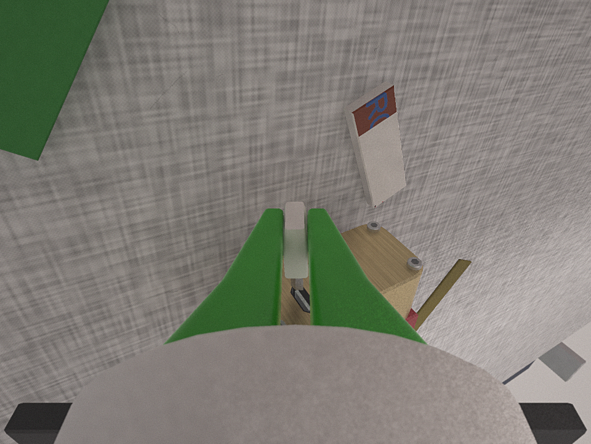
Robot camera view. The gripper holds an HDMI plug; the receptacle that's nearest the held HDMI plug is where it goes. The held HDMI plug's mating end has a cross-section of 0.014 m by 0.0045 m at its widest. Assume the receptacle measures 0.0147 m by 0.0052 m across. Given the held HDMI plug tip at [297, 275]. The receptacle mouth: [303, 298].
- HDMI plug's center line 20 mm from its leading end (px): [295, 238]
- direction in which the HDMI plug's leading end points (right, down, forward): [0.03, 0.75, 0.67]
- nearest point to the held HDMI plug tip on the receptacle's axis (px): [303, 281]
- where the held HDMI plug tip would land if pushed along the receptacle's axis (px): [296, 293]

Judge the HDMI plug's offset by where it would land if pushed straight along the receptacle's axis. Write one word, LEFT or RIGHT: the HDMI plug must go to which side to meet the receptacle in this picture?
RIGHT

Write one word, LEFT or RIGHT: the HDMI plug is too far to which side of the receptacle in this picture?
LEFT

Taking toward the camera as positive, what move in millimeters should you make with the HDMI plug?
3 mm

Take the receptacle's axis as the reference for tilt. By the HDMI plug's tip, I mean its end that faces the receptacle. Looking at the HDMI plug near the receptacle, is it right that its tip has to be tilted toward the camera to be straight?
Yes

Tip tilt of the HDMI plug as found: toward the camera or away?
As found, the tip is tilted 2° away from the camera.

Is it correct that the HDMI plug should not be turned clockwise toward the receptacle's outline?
Yes
